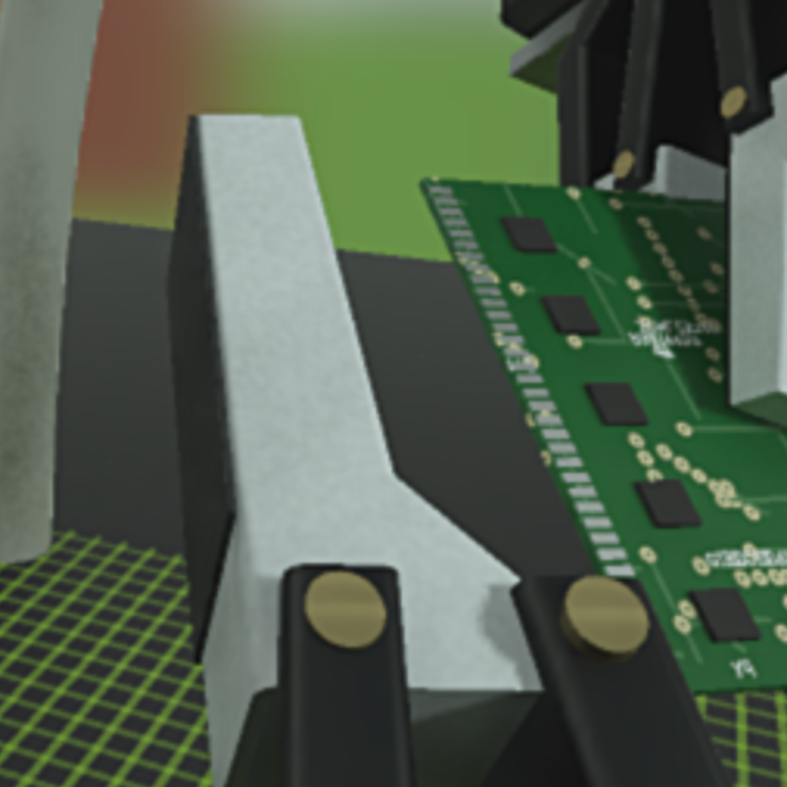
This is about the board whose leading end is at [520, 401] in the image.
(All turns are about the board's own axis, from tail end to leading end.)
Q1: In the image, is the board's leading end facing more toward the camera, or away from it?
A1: toward

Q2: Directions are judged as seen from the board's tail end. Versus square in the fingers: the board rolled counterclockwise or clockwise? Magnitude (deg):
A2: clockwise, 19°

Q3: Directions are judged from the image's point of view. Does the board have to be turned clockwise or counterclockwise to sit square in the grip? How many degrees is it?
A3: clockwise, 19°
